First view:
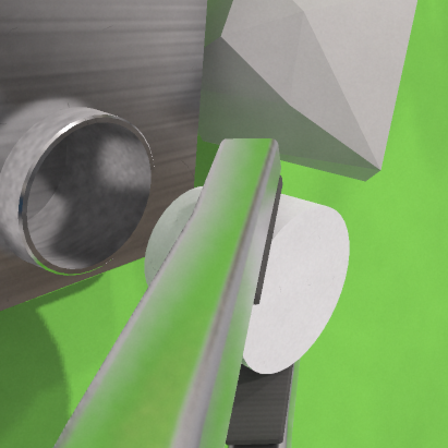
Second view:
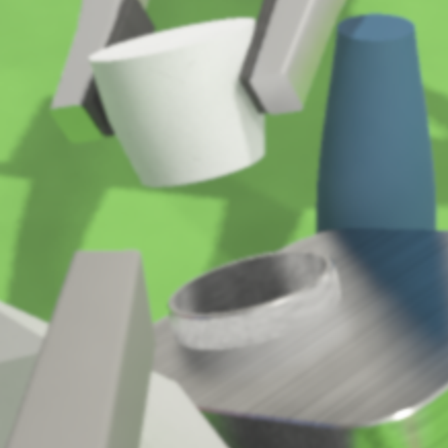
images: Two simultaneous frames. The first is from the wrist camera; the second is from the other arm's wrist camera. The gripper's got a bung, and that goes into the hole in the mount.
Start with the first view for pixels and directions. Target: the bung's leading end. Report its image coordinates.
(192, 245)
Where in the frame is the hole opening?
(94, 196)
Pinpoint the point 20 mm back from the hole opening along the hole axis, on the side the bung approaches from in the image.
(178, 227)
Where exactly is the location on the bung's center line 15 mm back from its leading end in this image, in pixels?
(259, 273)
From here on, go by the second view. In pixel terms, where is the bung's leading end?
(203, 167)
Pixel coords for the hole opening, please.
(250, 282)
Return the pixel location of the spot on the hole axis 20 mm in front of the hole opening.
(223, 177)
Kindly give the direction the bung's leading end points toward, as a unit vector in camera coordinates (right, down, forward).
[0.20, 0.96, 0.18]
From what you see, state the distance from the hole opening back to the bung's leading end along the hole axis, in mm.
22
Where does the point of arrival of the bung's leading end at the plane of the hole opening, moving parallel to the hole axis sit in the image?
(233, 284)
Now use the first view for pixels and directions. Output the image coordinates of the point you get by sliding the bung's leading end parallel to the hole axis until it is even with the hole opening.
(99, 209)
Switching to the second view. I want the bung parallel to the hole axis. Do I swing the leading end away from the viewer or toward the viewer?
away
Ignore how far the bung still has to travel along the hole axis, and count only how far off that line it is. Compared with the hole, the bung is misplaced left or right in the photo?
Left
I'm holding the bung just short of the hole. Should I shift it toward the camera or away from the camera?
I should shift it toward the camera.
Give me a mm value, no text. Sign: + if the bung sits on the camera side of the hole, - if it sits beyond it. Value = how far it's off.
-1
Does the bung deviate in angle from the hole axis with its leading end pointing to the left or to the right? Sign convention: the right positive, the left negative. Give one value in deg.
-1
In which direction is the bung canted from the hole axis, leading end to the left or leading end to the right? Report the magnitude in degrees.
1 deg left
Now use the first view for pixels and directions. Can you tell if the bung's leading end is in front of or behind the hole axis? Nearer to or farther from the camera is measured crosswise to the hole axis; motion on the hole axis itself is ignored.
behind
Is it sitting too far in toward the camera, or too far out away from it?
Too far out away from it
